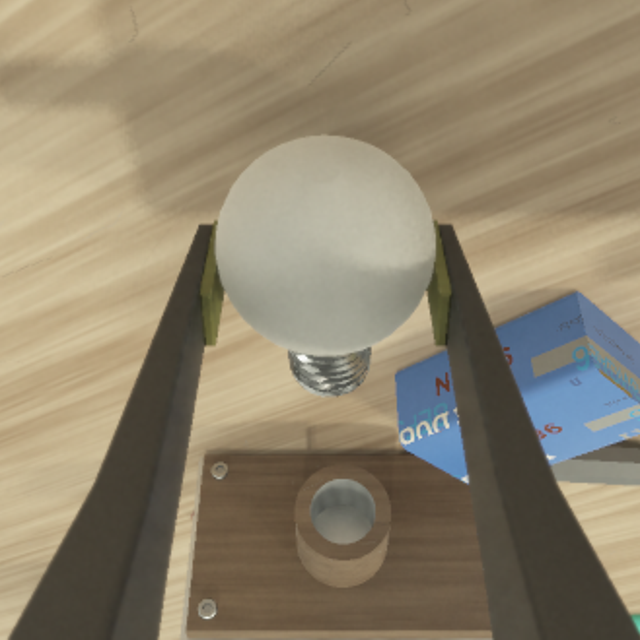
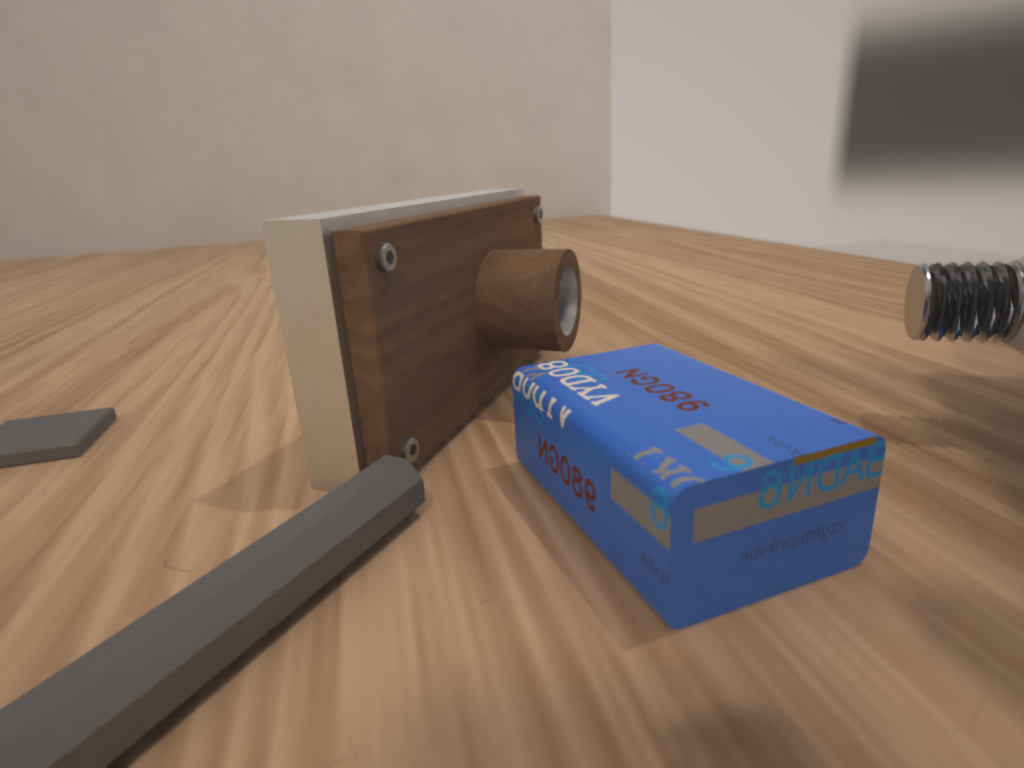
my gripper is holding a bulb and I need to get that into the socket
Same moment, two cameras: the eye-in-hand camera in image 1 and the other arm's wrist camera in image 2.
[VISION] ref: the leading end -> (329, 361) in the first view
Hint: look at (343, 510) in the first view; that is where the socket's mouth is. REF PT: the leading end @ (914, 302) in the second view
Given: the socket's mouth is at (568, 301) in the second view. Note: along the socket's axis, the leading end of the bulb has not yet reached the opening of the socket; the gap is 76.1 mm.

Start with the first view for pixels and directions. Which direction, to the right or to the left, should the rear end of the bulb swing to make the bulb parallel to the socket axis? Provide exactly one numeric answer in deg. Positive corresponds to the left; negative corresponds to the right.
-1
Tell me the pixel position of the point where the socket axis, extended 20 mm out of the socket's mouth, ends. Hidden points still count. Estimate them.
(344, 478)
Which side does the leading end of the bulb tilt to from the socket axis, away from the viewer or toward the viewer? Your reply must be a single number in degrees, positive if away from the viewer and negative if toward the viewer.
1
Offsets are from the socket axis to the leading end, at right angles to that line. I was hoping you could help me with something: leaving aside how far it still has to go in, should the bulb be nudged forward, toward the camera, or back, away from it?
back
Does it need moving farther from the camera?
Yes.
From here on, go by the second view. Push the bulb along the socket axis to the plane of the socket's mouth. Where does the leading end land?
(572, 295)
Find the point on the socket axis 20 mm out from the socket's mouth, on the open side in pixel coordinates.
(647, 303)
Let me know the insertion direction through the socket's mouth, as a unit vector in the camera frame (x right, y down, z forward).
[-0.93, -0.07, 0.35]
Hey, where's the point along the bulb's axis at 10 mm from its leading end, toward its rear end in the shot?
(969, 302)
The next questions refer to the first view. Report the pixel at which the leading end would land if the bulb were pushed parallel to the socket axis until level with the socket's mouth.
(328, 513)
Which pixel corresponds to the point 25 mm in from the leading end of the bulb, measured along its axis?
(327, 291)
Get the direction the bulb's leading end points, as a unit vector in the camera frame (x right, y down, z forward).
[0.02, 0.69, 0.73]
